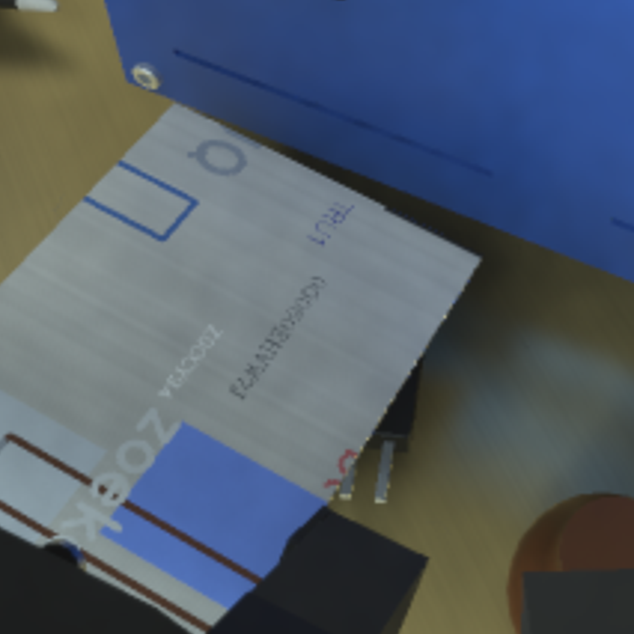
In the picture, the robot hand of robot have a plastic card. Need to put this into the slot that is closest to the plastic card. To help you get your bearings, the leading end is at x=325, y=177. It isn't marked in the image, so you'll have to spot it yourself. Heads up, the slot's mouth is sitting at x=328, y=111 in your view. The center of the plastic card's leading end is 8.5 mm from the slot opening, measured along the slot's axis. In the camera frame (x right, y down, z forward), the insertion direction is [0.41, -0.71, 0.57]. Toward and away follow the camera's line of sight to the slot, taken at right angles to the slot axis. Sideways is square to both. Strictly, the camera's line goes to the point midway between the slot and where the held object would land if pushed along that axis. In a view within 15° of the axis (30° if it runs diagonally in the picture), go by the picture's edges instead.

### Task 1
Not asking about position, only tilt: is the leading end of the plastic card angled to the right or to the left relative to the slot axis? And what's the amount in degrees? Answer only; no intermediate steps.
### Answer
6° right
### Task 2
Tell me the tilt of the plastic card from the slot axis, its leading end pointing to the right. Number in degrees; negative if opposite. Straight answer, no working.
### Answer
6
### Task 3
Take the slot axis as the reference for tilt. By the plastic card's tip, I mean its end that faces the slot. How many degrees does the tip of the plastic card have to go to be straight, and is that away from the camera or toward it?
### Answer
7°, toward the camera
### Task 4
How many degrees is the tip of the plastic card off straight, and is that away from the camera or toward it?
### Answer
7°, away from the camera
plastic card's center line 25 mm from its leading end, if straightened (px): x=243, y=311
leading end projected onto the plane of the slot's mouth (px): x=350, y=136
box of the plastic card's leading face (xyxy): [183, 105, 475, 254]
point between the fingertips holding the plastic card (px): x=116, y=451
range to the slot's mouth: 20.9 cm
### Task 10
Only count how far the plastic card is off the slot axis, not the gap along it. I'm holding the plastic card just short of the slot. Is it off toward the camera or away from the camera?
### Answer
It's off away from the camera.
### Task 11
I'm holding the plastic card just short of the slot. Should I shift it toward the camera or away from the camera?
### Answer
I should shift it toward the camera.
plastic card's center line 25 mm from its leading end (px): x=234, y=293
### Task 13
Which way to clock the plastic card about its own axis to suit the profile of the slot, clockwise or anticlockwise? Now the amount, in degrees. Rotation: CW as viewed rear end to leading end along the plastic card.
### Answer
4° anticlockwise
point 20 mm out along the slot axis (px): x=264, y=212
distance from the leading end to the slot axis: 5.7 mm
